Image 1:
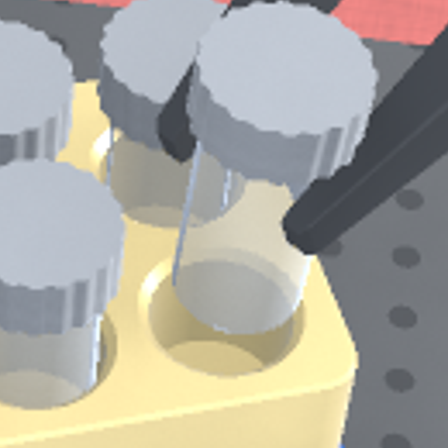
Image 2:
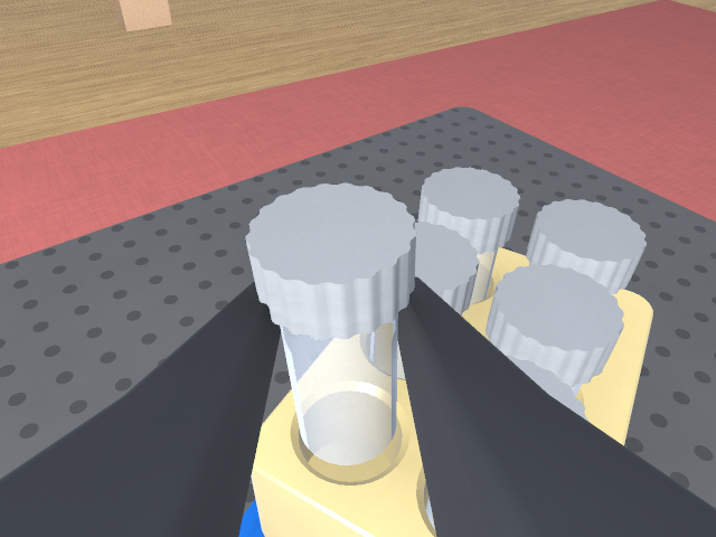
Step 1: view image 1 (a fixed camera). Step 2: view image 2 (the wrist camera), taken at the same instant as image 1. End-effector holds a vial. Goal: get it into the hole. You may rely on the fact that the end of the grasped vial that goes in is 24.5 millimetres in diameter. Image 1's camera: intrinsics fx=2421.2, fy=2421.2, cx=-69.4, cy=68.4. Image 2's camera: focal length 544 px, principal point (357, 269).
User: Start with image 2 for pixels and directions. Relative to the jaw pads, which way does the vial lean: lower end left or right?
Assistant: Right

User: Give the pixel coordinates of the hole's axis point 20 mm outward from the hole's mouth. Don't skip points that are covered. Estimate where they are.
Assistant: (351, 381)

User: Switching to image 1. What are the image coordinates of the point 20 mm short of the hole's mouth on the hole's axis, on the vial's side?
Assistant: (231, 241)

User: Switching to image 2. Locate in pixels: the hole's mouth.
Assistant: (350, 428)

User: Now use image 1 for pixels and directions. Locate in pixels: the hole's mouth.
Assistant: (221, 309)

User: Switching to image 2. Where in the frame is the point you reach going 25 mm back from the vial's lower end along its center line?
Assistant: (342, 358)

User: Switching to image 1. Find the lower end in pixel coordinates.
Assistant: (236, 283)

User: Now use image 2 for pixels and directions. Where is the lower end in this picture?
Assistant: (348, 422)

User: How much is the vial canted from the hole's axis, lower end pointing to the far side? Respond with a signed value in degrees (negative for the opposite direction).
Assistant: 0.2

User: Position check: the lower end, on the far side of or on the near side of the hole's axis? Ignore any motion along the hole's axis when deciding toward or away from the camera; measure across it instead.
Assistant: Near side

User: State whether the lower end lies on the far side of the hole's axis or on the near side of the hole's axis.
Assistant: Near side

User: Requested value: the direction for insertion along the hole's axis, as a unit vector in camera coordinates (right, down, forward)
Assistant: [-0.02, 0.76, 0.65]

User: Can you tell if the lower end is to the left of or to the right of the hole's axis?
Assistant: Left

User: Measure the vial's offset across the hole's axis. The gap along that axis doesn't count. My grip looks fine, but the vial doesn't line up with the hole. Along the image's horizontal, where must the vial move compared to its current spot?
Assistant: To the right of it.

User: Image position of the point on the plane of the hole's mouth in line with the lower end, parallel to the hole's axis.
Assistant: (347, 436)

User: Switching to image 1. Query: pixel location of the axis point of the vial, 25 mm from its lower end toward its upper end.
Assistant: (255, 200)

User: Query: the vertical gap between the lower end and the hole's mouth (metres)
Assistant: 0.0064

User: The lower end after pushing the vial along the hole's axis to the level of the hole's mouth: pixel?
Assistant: (232, 305)

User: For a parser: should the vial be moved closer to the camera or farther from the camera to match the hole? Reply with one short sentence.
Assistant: It should be moved closer to the camera.

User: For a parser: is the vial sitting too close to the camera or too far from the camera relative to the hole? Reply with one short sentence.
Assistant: It is too far from the camera.

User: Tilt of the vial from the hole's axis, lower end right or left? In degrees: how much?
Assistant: 3.0° left
